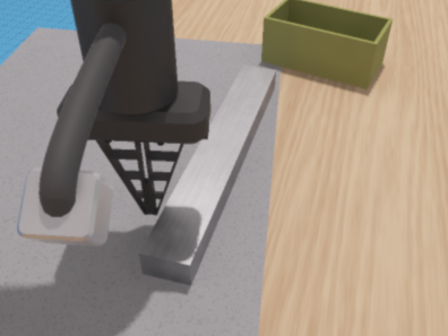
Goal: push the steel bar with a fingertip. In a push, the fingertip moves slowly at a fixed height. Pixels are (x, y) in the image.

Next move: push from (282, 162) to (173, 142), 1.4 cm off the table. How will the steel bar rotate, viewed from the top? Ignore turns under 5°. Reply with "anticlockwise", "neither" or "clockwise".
clockwise
